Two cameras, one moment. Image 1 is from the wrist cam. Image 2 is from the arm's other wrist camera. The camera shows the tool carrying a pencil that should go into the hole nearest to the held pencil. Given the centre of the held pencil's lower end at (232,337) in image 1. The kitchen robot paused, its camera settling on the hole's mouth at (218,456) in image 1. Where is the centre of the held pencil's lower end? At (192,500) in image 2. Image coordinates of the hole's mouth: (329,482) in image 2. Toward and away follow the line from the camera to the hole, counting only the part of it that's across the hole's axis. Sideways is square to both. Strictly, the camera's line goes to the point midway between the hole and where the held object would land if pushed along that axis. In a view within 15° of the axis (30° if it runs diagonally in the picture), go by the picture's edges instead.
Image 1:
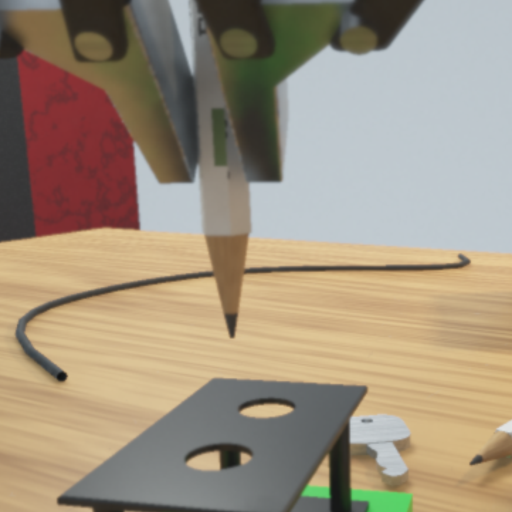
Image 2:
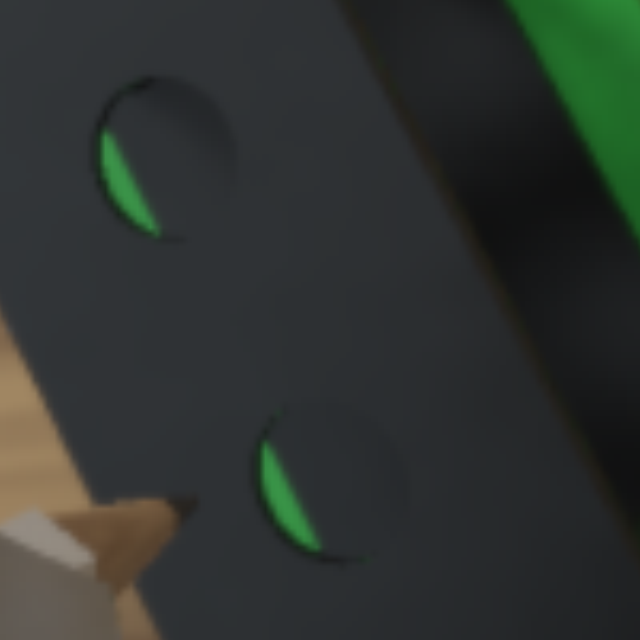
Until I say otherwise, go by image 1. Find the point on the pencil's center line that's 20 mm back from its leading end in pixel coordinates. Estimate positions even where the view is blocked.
(226,222)
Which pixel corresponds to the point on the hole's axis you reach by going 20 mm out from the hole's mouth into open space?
(212,345)
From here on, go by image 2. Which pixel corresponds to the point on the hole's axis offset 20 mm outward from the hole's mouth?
(195,561)
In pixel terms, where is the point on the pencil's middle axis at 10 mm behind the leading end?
(112,544)
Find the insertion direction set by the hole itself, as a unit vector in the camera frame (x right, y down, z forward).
[0.57, -0.14, 0.81]
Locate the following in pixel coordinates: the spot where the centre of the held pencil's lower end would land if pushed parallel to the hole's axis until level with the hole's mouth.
(331,425)
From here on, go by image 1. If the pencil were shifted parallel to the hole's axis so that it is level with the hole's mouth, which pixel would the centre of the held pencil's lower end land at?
(238,449)
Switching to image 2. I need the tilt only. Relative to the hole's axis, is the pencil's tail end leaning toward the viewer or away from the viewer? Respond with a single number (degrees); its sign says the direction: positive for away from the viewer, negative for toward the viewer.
0
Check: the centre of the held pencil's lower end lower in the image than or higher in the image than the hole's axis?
Higher
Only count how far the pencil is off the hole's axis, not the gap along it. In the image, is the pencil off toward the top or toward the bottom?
Top
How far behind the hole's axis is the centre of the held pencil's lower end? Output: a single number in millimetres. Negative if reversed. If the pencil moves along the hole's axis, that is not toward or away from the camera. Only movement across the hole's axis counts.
-2.5
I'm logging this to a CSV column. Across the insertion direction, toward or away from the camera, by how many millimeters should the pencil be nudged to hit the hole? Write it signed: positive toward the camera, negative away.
-2.5
